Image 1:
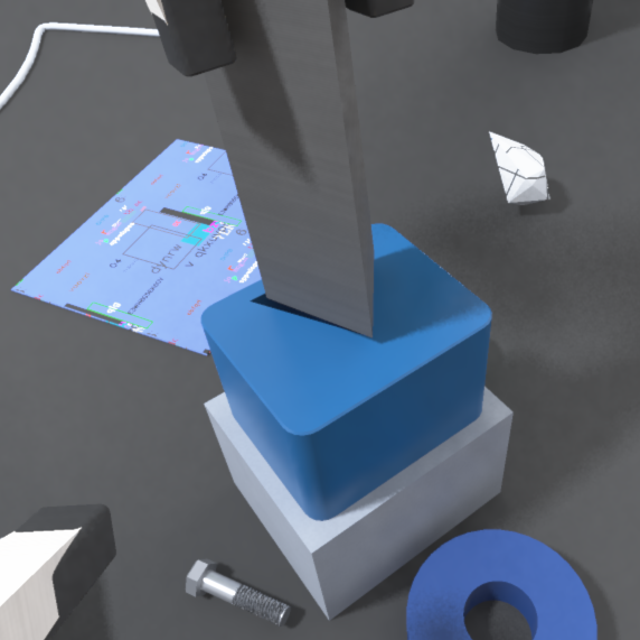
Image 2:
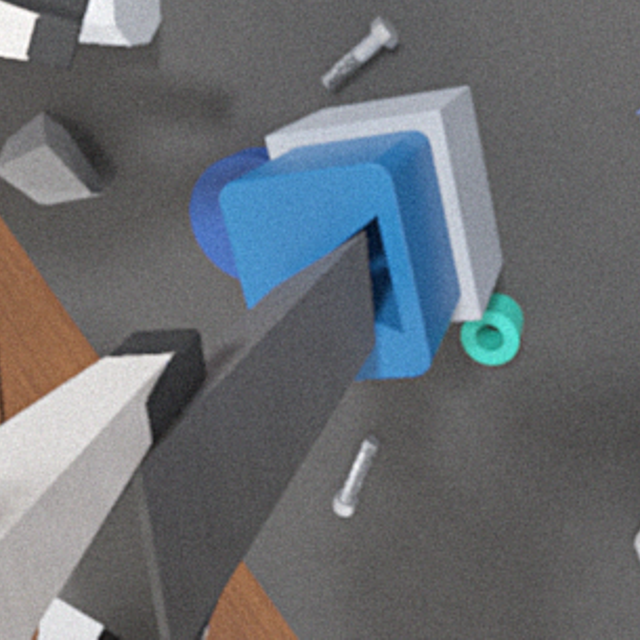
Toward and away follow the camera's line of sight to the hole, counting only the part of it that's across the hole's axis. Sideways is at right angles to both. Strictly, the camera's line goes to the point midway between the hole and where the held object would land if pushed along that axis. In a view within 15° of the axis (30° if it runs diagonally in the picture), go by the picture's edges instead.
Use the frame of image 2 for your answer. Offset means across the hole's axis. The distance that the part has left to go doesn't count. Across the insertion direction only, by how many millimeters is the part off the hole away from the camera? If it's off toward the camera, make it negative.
+4 mm

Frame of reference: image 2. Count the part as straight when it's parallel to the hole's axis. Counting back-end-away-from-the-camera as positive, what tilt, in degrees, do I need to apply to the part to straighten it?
2 degrees

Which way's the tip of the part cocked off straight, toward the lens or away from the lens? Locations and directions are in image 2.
Away

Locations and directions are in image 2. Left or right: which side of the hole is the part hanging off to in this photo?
left

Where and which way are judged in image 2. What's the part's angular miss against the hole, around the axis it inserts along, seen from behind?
7 degrees clockwise
